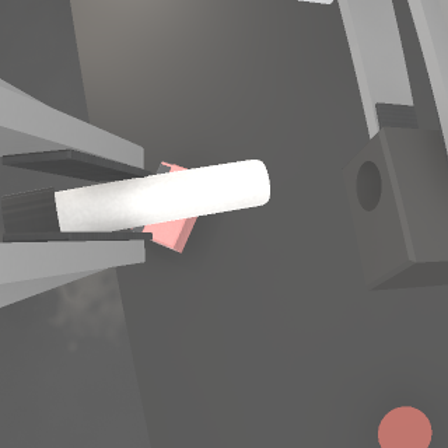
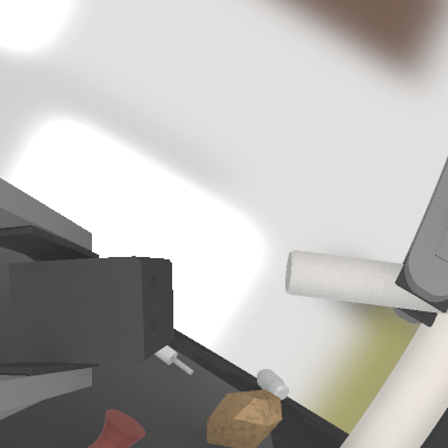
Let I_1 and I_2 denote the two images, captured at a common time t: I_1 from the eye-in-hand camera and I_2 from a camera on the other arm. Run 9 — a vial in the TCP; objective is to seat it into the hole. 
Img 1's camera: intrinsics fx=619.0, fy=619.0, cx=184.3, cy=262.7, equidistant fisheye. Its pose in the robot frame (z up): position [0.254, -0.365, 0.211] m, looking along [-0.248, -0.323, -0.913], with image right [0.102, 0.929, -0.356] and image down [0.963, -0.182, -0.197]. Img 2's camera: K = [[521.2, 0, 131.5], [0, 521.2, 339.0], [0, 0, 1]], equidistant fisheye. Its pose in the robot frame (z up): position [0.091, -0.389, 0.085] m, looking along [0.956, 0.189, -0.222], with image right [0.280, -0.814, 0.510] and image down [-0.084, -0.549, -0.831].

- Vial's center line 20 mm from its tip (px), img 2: (375, 282)
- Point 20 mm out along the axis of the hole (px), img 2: (243, 303)
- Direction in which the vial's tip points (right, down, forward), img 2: [-0.98, -0.10, 0.16]
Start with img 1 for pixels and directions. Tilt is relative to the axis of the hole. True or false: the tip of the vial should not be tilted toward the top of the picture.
True
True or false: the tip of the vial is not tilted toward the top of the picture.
False
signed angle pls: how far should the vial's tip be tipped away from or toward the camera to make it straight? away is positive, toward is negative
+4°
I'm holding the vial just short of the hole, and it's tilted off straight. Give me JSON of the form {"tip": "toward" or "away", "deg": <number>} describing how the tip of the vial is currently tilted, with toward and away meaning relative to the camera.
{"tip": "toward", "deg": 4}
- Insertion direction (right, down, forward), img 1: [0.97, -0.04, 0.23]
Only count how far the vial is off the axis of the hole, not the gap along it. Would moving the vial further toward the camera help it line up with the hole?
No
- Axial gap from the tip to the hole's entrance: 0.0300 m
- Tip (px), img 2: (288, 271)
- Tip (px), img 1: (263, 181)
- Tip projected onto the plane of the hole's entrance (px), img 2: (154, 274)
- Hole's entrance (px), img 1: (368, 186)
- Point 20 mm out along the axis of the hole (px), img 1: (293, 185)
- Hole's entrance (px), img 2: (153, 304)
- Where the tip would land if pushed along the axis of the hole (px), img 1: (383, 182)
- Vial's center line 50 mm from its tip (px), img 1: (26, 222)
